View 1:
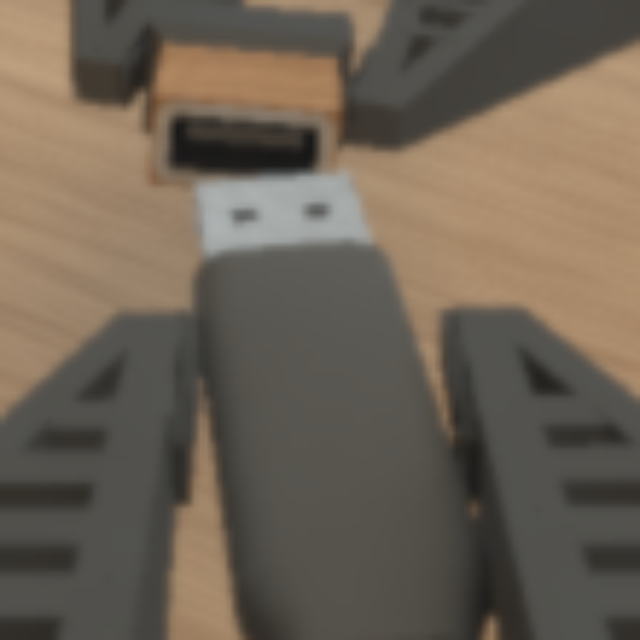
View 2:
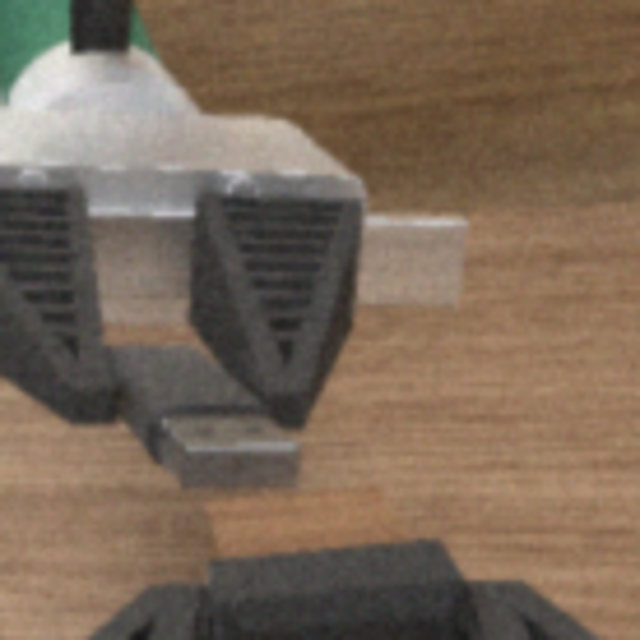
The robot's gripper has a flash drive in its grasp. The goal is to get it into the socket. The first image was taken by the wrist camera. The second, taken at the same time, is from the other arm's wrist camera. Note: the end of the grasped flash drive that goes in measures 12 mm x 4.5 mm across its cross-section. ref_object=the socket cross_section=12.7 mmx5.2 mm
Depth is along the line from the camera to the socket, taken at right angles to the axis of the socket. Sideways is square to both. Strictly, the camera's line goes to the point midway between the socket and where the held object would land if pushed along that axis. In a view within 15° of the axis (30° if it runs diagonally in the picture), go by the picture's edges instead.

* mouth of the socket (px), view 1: (243, 148)
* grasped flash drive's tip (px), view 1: (273, 202)
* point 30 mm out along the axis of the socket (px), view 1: (233, 315)
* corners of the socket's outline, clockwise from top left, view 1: (170, 113), (322, 126), (316, 184), (165, 170)
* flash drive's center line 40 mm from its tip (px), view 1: (353, 552)
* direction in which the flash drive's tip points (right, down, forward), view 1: [-0.03, -0.36, 0.93]
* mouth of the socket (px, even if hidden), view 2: (293, 534)
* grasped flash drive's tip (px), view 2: (243, 467)
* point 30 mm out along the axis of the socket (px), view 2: (244, 421)
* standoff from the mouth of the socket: 13.5 mm
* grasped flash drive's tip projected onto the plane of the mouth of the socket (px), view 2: (265, 523)
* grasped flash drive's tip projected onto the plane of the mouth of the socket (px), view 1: (274, 136)

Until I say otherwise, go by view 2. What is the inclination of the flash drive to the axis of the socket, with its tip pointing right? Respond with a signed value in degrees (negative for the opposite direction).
9

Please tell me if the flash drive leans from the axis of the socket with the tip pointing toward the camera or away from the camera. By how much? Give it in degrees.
toward, 3°

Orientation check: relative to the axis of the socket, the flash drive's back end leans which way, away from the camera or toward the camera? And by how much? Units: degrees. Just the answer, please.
away, 3°

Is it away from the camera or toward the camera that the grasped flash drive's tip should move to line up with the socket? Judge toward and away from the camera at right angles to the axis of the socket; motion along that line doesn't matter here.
away

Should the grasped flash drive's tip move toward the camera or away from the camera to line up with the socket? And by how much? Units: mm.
away, 2.0 mm

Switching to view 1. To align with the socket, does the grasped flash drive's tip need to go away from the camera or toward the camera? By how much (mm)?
away, 1.2 mm

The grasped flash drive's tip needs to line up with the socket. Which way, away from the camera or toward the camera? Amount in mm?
away, 1.2 mm

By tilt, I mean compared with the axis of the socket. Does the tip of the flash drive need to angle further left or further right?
Further right

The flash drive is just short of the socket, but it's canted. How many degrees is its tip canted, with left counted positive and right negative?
+7°
